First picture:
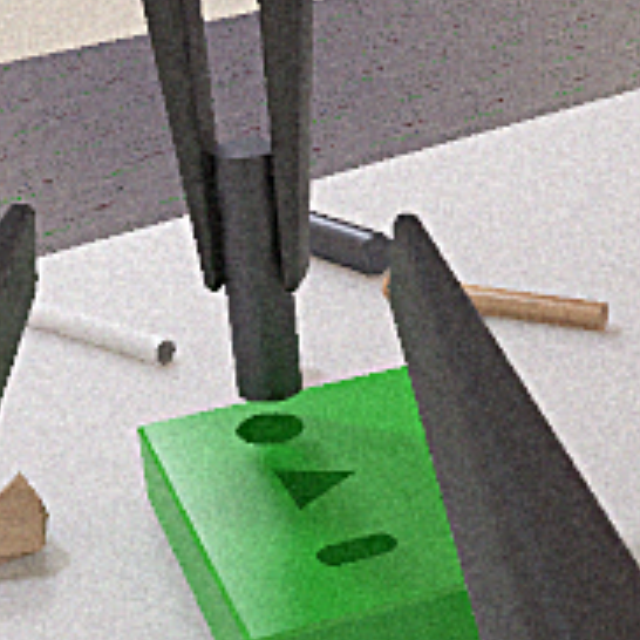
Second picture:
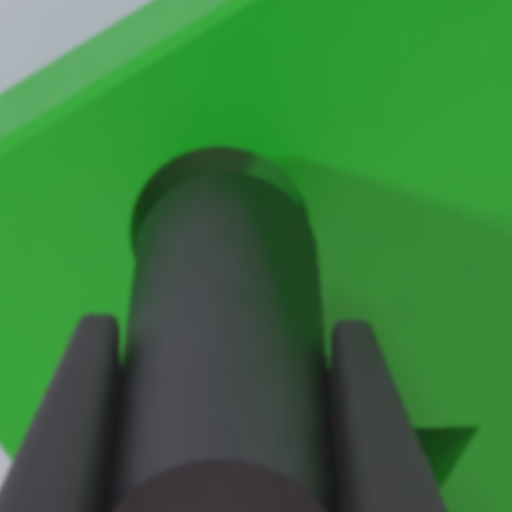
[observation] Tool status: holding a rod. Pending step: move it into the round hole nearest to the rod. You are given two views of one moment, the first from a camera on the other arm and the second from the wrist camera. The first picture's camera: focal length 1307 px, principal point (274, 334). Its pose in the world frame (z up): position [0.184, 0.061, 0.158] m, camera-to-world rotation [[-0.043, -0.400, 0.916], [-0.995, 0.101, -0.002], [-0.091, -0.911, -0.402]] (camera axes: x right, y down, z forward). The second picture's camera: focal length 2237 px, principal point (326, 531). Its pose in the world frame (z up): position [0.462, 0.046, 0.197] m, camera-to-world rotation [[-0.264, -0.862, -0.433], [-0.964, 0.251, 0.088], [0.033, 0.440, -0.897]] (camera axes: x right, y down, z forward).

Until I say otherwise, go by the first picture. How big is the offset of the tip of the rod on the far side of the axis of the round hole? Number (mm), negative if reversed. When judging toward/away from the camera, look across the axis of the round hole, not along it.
1
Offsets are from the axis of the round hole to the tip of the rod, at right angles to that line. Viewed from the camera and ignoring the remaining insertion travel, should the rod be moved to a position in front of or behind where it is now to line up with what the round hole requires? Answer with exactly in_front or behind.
in_front
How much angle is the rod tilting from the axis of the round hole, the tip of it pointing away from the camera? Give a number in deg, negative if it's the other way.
0.0
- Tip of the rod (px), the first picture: (269, 388)
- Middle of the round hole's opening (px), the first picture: (269, 428)
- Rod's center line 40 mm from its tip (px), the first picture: (249, 191)
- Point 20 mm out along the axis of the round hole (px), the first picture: (260, 335)
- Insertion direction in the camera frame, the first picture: [0.09, 0.91, 0.40]
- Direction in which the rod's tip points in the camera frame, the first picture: [0.09, 0.91, 0.40]
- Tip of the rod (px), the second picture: (227, 259)
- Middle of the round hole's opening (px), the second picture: (220, 234)
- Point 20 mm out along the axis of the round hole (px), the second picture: (217, 331)
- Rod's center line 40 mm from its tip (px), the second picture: (221, 503)
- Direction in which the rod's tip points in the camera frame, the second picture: [-0.03, -0.44, 0.90]
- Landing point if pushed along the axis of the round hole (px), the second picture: (228, 222)
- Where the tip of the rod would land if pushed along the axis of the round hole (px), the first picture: (273, 426)
